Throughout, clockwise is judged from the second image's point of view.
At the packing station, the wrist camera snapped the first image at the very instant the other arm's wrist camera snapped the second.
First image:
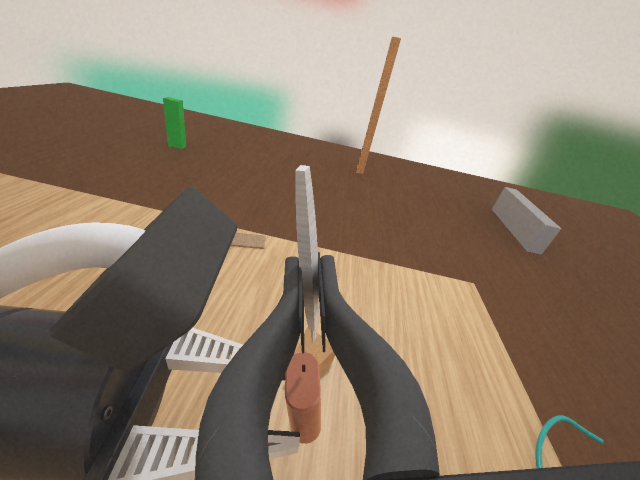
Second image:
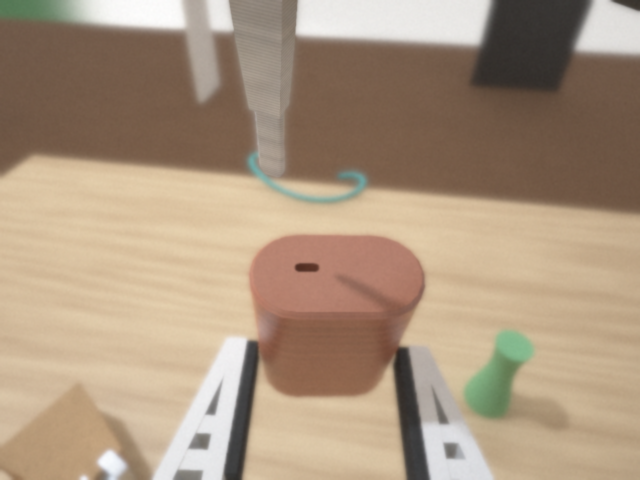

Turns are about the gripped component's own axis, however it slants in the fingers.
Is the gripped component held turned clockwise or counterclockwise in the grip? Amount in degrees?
Clockwise, 22.6°
